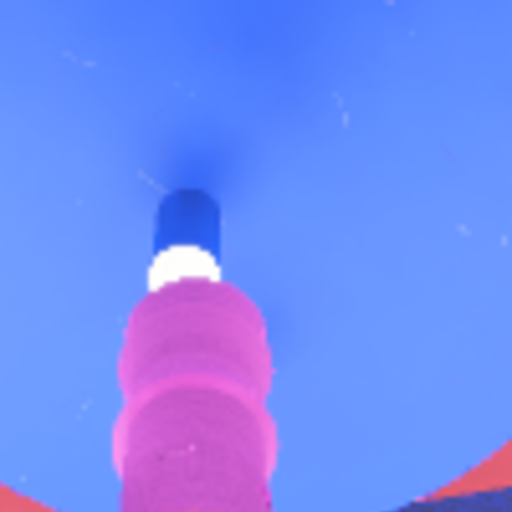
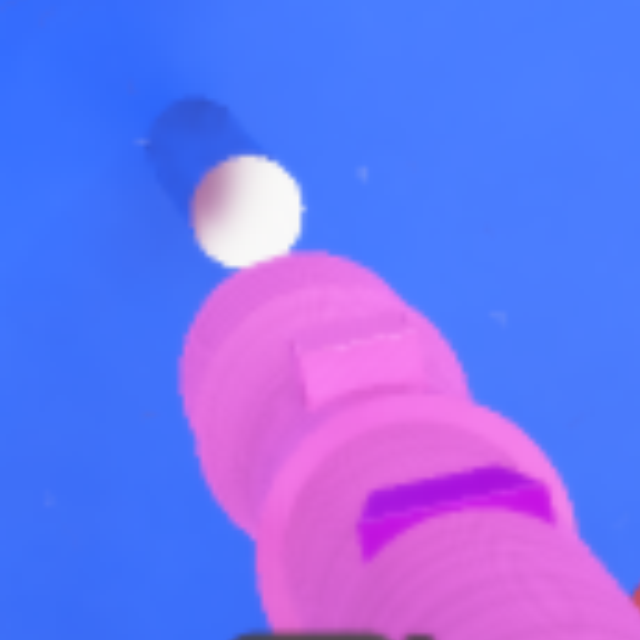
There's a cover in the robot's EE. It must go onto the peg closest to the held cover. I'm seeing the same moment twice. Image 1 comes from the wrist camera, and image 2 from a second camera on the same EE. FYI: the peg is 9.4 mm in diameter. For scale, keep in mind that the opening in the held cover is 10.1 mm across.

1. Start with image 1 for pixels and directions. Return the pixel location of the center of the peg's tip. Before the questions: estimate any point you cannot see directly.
(184, 278)

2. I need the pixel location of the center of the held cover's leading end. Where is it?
(195, 340)

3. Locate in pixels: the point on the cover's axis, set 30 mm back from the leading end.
(194, 466)

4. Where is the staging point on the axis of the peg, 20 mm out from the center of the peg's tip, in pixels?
(180, 347)

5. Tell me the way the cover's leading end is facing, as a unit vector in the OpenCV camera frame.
[0.00, -0.56, 0.83]

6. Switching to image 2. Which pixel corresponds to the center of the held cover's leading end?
(302, 374)

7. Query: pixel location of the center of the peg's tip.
(246, 212)

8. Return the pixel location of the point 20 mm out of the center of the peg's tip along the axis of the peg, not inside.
(312, 295)

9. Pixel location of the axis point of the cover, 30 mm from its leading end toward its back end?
(440, 591)

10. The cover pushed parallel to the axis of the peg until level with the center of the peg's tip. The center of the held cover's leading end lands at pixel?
(221, 257)

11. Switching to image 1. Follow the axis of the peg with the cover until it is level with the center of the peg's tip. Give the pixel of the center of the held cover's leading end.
(200, 253)

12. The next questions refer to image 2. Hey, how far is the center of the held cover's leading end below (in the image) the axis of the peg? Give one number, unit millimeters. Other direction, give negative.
4

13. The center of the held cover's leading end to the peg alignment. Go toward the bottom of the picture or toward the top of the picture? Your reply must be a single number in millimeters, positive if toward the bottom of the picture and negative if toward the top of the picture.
-4

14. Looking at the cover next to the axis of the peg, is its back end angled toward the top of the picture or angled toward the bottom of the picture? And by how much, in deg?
0 deg

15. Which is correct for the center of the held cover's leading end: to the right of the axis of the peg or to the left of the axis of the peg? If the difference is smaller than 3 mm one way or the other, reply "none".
none

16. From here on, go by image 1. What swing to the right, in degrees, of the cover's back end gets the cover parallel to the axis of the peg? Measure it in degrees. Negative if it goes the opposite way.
-1
